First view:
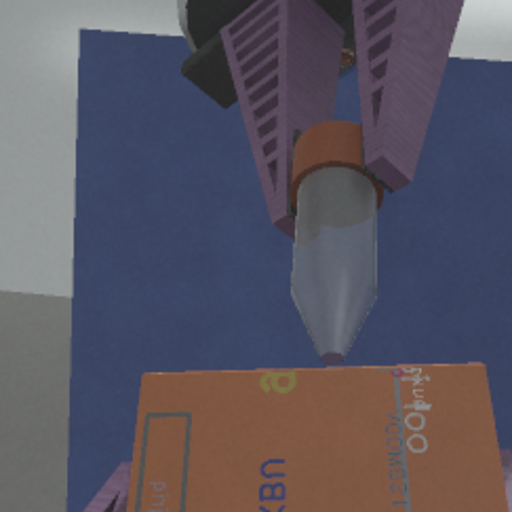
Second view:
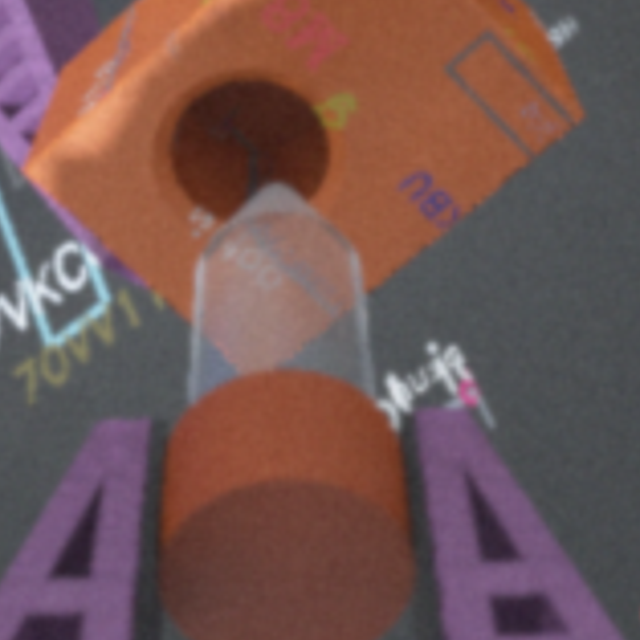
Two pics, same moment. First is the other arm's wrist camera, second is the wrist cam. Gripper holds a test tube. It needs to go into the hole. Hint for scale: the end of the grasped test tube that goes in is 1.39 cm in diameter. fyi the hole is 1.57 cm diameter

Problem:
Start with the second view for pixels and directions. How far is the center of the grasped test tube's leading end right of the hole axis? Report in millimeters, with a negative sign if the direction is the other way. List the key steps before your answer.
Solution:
Tip at x=276, y=200, hole at x=249, y=160
Gap along the axis ≈ 9.2 mm
Pushed straight in, it lands at x=277, y=158
Its miss has a component of 28.1 px right
Scale that way ≈ 10.39 px/mm
Offset = 28.1 / 10.39 = 2.7 mm
Answer: 2.7
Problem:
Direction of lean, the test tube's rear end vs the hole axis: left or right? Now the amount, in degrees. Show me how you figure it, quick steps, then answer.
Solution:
Tip at x=276, y=200
30 mm back along its center line: x=282, y=422
If it were straight, that would be at x=271, y=382
The difference has a component of 13.2 px right
At about 13.73 px/mm, that's 13.2 / 13.73 = 1.0 mm
Its rear end leans asin(1.0 / 30) = 2° that way, so its tip points left
Answer: right, 2°
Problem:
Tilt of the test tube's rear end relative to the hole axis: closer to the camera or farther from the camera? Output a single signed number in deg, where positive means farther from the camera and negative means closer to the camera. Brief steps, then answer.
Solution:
If it were straight, the test tube would be seen about 26° from end-on
It's seen about 33° from end-on
Its rear end leans 33 - 26 = 7° farther from the camera, so its tip points closer to the camera
Answer: 7
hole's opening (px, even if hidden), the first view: x=349, y=411
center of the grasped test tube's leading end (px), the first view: x=332, y=358
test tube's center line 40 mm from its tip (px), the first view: x=337, y=173
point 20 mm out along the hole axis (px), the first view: x=343, y=290
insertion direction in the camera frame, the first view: [0.04, 0.81, -0.59]
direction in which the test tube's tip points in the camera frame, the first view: [-0.02, 0.74, -0.67]
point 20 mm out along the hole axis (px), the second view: x=242, y=258
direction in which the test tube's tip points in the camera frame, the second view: [-0.04, -0.44, 0.90]
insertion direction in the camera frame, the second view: [-0.02, -0.33, 0.94]
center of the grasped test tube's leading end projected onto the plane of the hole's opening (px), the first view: x=334, y=416
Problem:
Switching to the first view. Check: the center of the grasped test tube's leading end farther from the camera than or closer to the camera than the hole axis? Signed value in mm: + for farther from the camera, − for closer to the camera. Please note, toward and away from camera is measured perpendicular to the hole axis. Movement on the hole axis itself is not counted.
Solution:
1.6
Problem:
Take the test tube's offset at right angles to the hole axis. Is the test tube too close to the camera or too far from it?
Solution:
Too far
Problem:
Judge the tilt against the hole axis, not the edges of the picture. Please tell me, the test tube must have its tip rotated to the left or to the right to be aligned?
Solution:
To the right.
